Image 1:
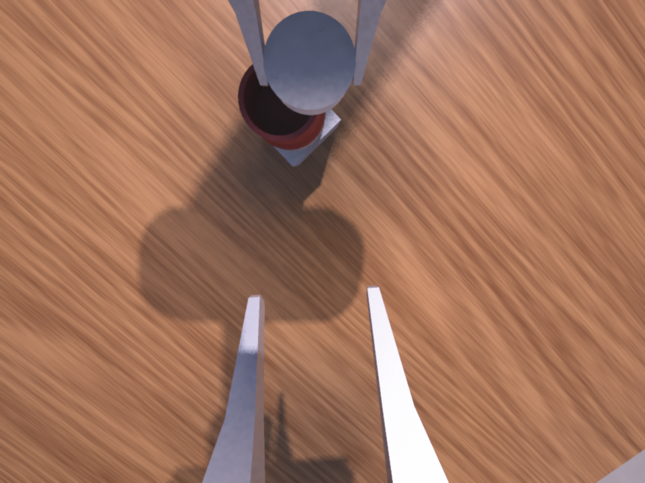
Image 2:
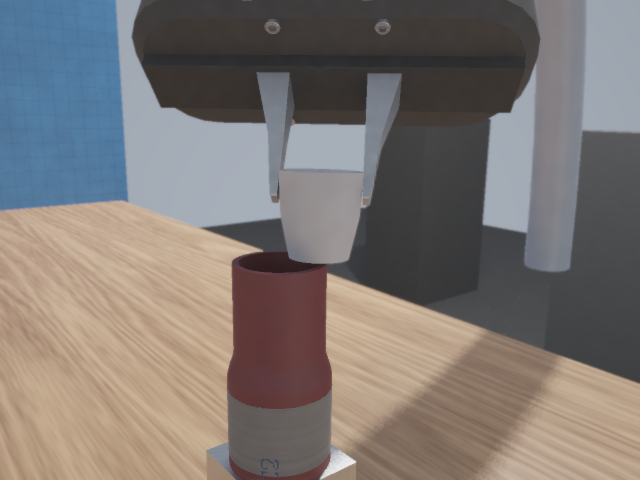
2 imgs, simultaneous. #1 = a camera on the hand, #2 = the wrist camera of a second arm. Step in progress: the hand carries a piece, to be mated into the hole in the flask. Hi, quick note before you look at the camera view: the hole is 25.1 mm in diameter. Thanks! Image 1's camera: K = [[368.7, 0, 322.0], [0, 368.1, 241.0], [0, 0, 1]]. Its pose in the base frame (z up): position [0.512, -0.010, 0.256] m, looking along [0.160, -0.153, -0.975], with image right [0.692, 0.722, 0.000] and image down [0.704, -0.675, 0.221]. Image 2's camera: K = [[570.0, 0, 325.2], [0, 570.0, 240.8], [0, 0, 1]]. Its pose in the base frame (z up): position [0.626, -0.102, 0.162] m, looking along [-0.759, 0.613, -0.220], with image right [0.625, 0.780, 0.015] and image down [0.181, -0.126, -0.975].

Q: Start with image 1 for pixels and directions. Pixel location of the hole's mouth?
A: (278, 98)
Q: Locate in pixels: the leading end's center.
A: (311, 85)
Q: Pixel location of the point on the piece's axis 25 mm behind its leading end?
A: (309, 63)
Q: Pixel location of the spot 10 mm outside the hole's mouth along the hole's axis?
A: (275, 94)
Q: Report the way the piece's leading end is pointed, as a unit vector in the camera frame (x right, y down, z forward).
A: [-0.01, -0.17, 0.99]
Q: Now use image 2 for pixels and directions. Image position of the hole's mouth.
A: (279, 261)
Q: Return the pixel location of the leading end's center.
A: (318, 257)
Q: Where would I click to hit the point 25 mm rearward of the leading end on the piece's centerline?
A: (321, 176)
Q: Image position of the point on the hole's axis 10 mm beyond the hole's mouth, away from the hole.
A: (279, 229)
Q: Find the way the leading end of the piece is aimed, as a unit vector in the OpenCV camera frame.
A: [-0.03, 0.98, 0.17]
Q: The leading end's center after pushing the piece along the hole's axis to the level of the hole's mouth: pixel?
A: (318, 259)
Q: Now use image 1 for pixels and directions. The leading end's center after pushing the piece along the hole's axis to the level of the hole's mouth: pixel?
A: (311, 85)
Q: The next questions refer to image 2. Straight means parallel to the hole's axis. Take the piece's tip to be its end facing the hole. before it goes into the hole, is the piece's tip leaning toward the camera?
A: yes
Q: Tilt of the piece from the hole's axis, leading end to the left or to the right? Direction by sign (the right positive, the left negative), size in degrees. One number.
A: -1
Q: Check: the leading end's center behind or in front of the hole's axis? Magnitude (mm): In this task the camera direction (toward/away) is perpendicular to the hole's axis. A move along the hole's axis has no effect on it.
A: behind, 2.9 mm
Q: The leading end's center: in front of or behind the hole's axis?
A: behind
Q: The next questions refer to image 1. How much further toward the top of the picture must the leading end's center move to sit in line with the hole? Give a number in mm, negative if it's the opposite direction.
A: -4.5
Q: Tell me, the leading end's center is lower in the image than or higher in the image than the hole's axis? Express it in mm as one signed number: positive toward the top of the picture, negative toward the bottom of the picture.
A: 4.5
